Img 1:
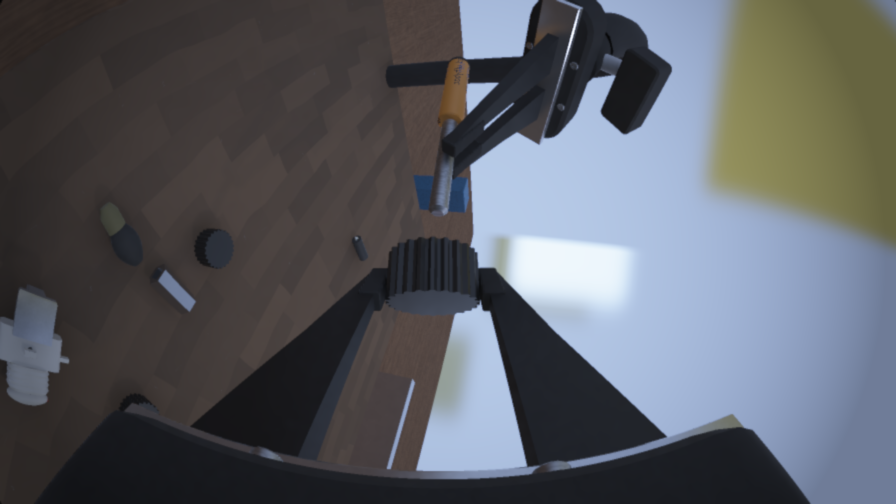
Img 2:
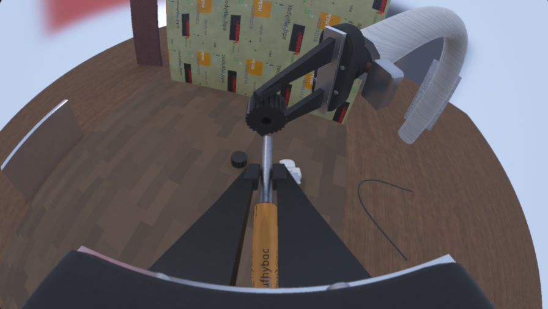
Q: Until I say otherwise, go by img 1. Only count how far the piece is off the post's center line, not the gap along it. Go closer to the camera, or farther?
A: Closer.
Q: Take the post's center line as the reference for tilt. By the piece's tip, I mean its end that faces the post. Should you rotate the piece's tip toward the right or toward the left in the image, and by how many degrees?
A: Toward the right, 6°
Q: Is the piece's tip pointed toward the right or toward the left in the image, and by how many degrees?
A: Toward the left, 6°
